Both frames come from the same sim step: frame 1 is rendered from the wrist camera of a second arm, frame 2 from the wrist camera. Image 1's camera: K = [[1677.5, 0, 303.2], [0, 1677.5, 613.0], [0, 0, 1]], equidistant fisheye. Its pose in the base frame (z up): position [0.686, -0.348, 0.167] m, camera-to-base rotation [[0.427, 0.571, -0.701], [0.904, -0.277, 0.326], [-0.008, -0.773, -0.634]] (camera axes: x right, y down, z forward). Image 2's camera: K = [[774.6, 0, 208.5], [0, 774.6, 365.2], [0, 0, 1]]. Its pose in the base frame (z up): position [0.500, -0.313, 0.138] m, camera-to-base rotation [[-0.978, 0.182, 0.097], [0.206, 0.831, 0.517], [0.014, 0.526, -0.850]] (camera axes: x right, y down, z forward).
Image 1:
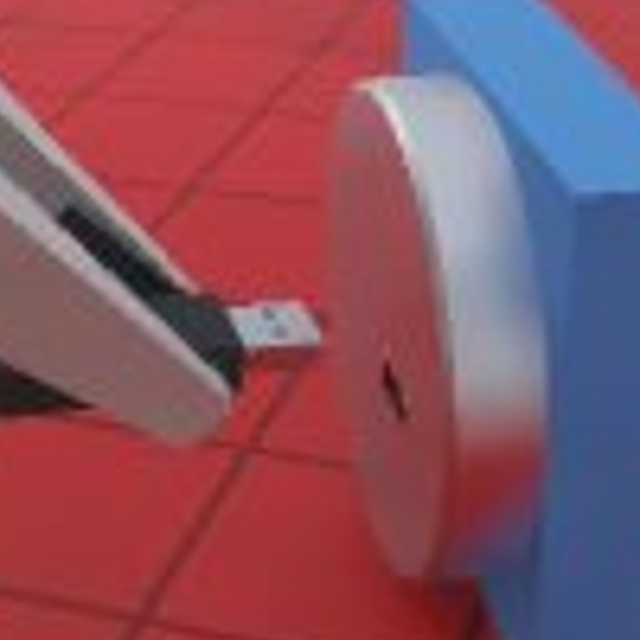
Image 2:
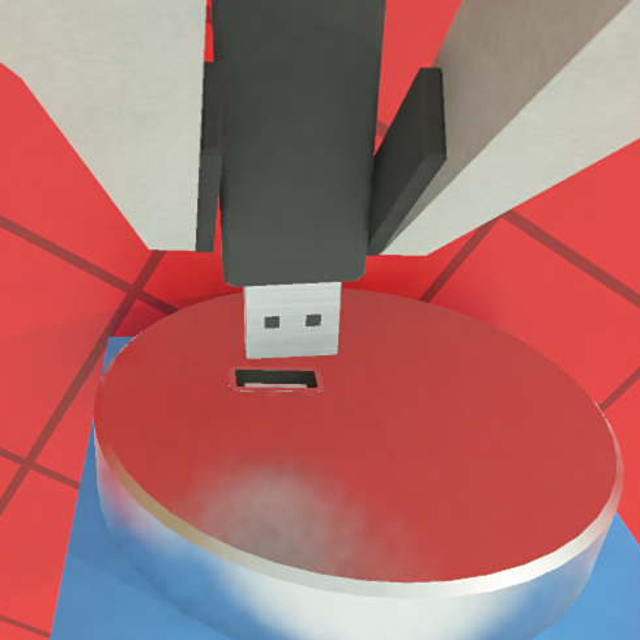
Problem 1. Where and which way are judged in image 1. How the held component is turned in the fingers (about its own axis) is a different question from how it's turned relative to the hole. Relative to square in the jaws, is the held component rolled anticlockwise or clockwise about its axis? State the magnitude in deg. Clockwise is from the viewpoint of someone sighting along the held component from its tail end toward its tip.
0°

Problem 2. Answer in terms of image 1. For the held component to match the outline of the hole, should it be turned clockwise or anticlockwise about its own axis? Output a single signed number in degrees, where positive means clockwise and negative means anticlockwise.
0

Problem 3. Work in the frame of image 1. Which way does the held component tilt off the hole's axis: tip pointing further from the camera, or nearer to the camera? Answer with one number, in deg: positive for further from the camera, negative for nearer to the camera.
+6

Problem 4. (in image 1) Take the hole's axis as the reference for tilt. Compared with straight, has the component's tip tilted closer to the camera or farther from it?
Farther from the camera.

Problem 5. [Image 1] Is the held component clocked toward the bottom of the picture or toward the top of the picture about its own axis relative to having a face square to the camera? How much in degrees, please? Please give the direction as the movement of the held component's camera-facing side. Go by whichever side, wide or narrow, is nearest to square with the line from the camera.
Can't tell exactly from this view: somewhere between 19° down and 54° down. I'd look again from closer, or from another side.

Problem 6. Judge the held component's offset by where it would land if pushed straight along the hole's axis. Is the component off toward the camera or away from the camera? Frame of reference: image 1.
toward the camera

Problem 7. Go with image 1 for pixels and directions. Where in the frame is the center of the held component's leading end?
(311, 333)

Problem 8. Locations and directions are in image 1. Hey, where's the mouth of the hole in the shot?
(394, 393)

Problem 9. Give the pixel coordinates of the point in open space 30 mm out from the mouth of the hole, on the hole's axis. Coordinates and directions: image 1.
(192, 417)

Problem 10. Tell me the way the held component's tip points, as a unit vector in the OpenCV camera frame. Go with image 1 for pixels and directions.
[0.96, -0.13, 0.26]

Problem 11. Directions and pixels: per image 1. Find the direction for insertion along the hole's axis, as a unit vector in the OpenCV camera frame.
[0.98, -0.14, 0.15]

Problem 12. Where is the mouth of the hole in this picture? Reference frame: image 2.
(275, 378)

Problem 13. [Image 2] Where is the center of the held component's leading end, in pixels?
(290, 348)

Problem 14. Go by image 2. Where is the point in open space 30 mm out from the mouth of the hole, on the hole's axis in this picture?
(292, 192)

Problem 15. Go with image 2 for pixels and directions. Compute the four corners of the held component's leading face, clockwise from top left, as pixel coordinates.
(244, 341), (332, 336), (337, 355), (246, 360)

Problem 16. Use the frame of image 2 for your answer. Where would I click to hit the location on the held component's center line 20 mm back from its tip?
(292, 209)

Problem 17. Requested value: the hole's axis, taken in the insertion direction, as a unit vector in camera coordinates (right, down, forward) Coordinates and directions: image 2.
[-0.03, 0.85, 0.53]

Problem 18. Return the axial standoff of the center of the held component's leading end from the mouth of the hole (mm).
12.4

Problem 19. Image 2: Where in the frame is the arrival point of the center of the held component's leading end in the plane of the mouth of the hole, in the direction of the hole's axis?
(283, 423)

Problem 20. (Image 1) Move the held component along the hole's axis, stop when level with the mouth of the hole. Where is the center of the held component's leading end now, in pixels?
(396, 324)
